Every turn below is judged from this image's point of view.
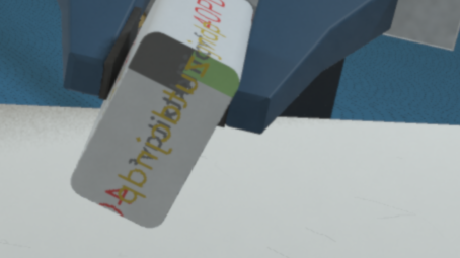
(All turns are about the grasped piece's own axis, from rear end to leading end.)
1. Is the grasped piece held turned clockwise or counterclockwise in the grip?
clockwise
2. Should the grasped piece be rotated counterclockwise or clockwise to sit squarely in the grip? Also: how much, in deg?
15.4° counterclockwise
